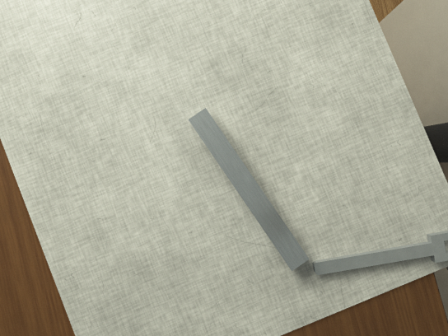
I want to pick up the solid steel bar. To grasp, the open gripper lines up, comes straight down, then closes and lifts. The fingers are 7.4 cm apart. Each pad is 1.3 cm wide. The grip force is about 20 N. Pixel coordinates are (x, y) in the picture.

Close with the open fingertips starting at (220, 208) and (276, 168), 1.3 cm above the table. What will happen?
It's held firmly, and lifts cleanly.
